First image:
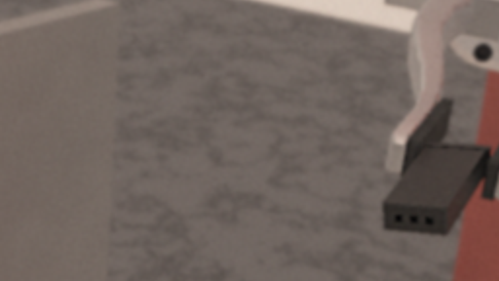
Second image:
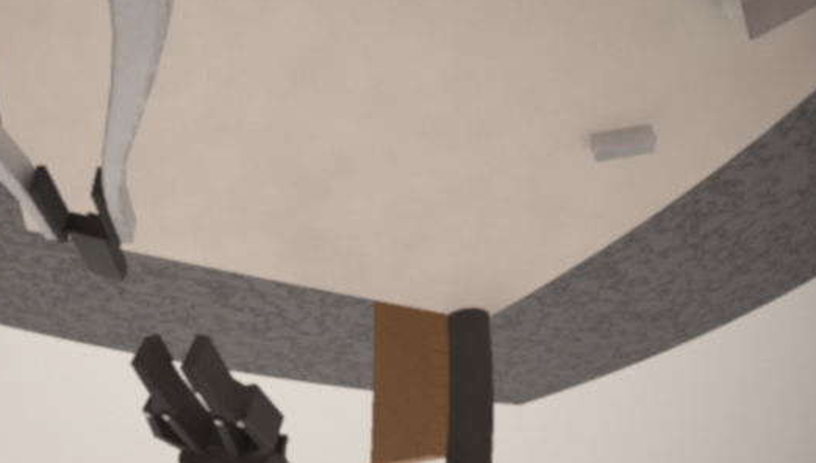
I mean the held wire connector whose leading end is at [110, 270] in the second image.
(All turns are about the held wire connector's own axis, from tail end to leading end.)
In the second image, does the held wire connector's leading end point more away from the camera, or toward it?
Away
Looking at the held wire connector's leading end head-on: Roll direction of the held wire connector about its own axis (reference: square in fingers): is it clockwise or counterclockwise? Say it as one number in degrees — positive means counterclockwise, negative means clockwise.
11
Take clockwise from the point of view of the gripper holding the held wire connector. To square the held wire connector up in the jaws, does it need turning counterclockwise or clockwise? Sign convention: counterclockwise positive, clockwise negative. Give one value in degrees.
11
